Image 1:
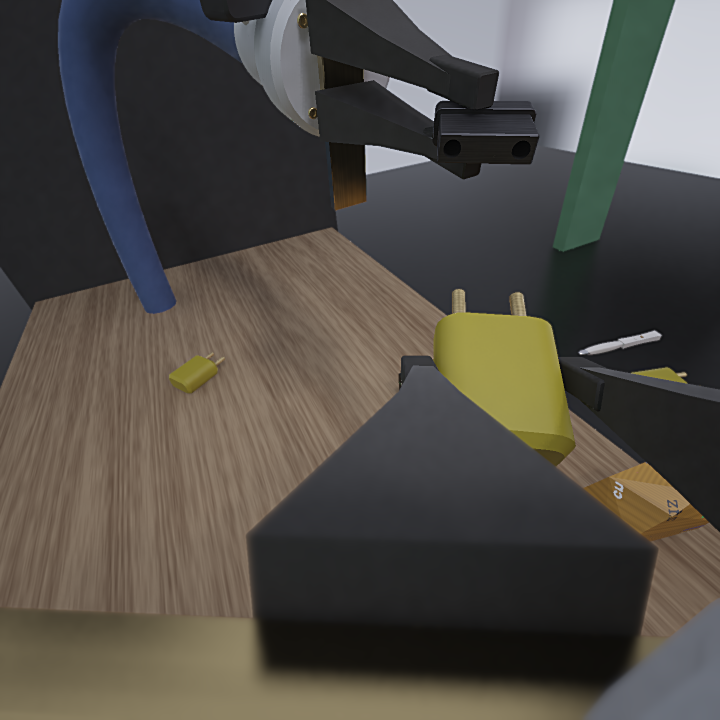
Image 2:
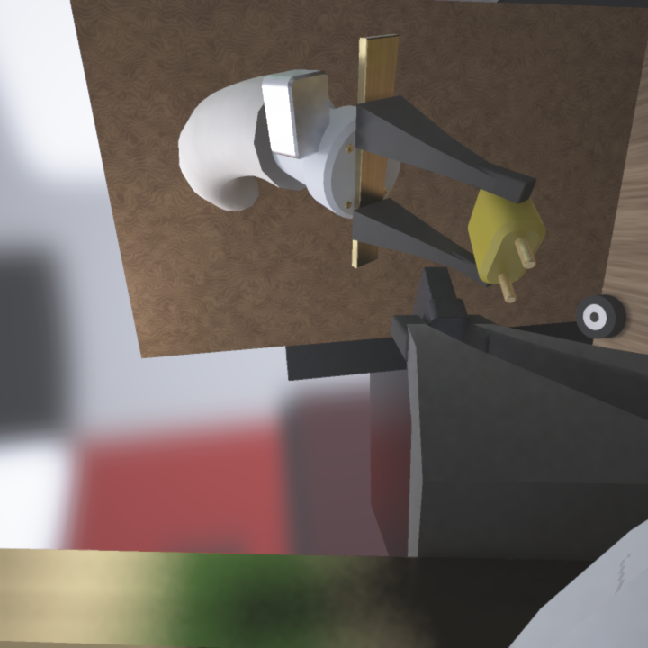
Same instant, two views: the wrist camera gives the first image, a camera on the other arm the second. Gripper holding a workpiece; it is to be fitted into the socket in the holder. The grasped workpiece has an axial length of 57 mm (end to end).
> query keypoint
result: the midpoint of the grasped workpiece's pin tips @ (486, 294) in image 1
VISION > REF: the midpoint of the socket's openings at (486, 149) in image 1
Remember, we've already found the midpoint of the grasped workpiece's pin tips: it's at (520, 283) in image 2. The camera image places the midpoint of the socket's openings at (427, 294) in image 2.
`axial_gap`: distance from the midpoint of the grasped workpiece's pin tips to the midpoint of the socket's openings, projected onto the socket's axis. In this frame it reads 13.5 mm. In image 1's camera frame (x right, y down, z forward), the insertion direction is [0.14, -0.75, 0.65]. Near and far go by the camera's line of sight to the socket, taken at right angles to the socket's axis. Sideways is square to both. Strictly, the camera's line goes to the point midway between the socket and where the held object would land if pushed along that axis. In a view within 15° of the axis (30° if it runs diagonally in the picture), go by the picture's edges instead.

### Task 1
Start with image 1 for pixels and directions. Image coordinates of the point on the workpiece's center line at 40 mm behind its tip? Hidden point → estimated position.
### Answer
(495, 397)
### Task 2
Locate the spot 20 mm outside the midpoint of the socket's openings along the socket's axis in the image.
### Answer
(492, 181)
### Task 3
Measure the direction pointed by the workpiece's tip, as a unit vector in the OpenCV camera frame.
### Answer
[0.13, -0.81, 0.57]
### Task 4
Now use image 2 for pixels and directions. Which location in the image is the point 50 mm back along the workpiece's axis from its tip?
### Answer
(496, 214)
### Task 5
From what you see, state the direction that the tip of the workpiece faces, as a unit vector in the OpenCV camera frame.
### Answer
[-0.13, 0.76, -0.64]
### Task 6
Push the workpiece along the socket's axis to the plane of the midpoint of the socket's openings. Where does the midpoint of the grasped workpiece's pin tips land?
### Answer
(532, 308)
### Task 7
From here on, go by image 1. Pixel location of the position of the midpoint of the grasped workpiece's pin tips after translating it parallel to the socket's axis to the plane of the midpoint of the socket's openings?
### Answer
(484, 270)
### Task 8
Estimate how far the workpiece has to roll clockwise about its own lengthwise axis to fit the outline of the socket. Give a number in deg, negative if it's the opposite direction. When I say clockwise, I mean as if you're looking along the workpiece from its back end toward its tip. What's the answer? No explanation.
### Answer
0
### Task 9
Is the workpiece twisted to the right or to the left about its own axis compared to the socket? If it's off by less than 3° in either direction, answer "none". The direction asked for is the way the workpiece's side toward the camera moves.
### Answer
none
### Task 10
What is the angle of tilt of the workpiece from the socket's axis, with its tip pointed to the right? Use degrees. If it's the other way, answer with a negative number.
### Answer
1
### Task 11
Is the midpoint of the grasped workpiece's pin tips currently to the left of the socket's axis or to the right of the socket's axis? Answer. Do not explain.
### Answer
left
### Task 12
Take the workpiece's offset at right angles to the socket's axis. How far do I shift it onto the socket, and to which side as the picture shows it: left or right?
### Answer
5.7 mm to the right
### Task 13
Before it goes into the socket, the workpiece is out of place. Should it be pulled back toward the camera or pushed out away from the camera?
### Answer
Pulled back
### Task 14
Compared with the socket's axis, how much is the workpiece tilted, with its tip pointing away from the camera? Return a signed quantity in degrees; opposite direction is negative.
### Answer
-6
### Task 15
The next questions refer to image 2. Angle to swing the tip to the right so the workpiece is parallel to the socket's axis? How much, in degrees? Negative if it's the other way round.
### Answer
5
